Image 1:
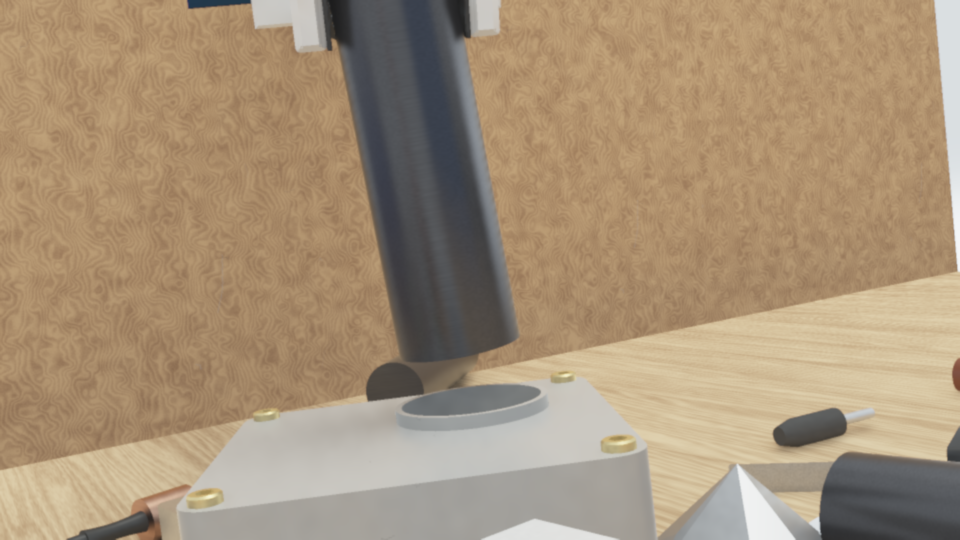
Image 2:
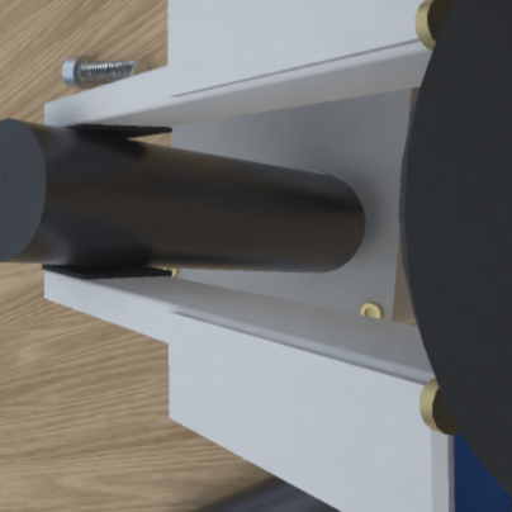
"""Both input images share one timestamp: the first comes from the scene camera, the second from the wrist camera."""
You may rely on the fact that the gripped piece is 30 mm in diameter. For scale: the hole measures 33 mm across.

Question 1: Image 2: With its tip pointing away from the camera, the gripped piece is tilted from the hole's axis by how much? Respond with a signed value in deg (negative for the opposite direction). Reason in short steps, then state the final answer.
If it were straight, the gripped piece would be seen about 29° from end-on
It's seen about 31° from end-on
Its back end leans 31 - 29 = 2° further from the camera, so its tip points nearer to the camera
=> -2

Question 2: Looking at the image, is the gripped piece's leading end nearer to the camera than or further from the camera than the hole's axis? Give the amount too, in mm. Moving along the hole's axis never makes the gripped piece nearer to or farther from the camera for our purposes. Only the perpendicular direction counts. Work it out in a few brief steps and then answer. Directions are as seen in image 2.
Image 2: tip at (316, 223), hole at (297, 220)
Image 1: tip at (459, 345), hole at (471, 399)
Let g be the gap along the axis, d the offset away from image 2's camera, and s the offset downward in image 2
s ≈ 1.0 mm
In image 2 it looks -5.2 mm out along the axis: 0.5 g + 0.86 d = -5.2
In image 1 it looks 13.3 mm out along the axis: 0.98 g - 0.19 d + 0.03 s = 13.3
Solving: g = 11.1 mm, d = -12.5 mm
=> 12.5 mm nearer

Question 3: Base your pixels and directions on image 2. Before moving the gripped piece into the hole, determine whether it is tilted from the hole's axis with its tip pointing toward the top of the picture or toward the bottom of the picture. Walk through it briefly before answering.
Tip at (316, 223)
50 mm back along its center line: (208, 211)
If it were straight, that would be at (214, 226)
The difference has a component of 14.6 px toward the top of the picture
At about 3.85 px/mm, that's 14.6 / 3.85 = 3.8 mm
Its back end leans asin(3.8 / 50) = 4° that way, so its tip points toward the bottom of the picture
=> down

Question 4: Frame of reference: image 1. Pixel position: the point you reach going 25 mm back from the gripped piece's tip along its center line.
(440, 246)

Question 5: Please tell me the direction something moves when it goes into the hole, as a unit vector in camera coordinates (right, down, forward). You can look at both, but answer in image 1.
[0.12, 0.99, 0.07]

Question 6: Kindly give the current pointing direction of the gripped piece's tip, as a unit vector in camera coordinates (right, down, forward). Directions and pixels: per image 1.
[0.18, 0.98, 0.12]

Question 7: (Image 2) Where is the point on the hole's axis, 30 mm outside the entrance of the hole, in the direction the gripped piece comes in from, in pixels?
(243, 222)

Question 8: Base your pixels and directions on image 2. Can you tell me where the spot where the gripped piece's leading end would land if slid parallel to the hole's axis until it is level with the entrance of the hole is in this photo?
(334, 222)

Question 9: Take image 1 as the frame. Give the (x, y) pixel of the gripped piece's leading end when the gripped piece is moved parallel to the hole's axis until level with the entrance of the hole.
(465, 390)
